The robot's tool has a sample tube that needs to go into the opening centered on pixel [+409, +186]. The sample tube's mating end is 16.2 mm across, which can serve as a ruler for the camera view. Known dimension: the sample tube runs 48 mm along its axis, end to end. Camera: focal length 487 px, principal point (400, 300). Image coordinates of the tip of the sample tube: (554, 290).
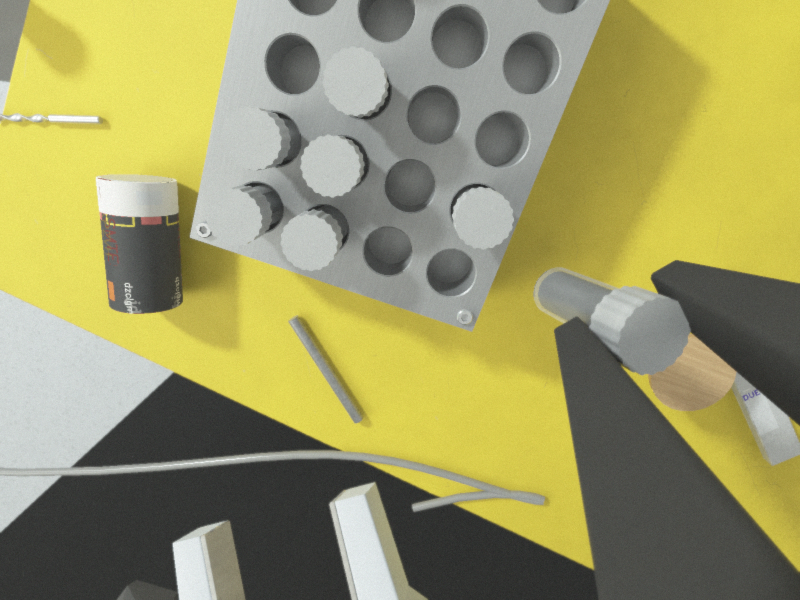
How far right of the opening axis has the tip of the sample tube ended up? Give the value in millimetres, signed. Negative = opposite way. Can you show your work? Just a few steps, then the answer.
Leading end at (554, 290), opening at (409, 186)
Gap along the axis ≈ 35.1 mm
Pushed straight in, it lands at (531, 265)
Its miss has a component of 125.5 px right
Scale that way ≈ 2.53 px/mm
Offset = 125.5 / 2.53 = 49.6 mm
Answer: 49.6
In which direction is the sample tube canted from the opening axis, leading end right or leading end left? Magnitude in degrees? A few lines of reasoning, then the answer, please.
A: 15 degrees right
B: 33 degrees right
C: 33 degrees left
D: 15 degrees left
Leading end at (554, 290)
30 mm back along its center line: (609, 316)
If it were straight, that would be at (582, 321)
The difference has a component of 28.3 px right
At about 3.65 px/mm, that's 28.3 / 3.65 = 7.8 mm
Its back end leans asin(7.8 / 30) = 15° that way, so its leading end points left
Answer: D
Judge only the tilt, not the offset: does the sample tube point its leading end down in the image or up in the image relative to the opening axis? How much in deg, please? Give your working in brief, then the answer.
Leading end at (554, 290)
30 mm back along its center line: (609, 316)
If it were straight, that would be at (582, 321)
The difference has a component of 4.6 px up in the image
At about 3.41 px/mm, that's 4.6 / 3.41 = 1.3 mm
Its back end leans asin(1.3 / 30) = 2° that way, so its leading end points down in the image
Answer: 2 degrees down
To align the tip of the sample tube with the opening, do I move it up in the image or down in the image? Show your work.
Leading end at (554, 290), opening at (409, 186)
Gap along the axis ≈ 35.1 mm
Pushed straight in, it lands at (531, 265)
Its miss has a component of 77.7 px down in the image
Scale that way ≈ 2.51 px/mm
Offset = 77.7 / 2.51 = 31.0 mm
Answer: up
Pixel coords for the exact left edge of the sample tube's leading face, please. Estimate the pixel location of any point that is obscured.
(534, 291)
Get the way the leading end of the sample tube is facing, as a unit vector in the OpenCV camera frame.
[-0.22, -0.26, 0.94]
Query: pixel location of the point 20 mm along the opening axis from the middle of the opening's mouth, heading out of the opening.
(408, 191)
